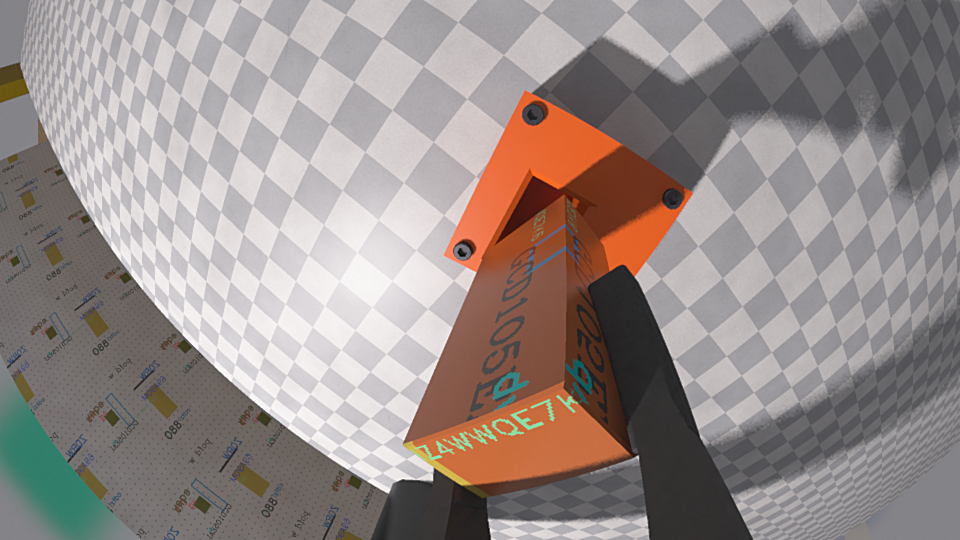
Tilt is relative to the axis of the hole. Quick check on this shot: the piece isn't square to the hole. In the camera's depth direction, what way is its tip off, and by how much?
Toward the camera, 2.7°
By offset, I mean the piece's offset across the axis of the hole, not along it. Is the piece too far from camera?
Yes
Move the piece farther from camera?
No
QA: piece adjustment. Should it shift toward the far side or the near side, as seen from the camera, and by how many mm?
Near side, 1.0 mm
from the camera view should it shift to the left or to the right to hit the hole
to the left
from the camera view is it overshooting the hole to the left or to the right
to the right
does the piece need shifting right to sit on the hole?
no
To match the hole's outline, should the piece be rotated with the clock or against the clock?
against
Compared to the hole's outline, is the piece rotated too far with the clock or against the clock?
with
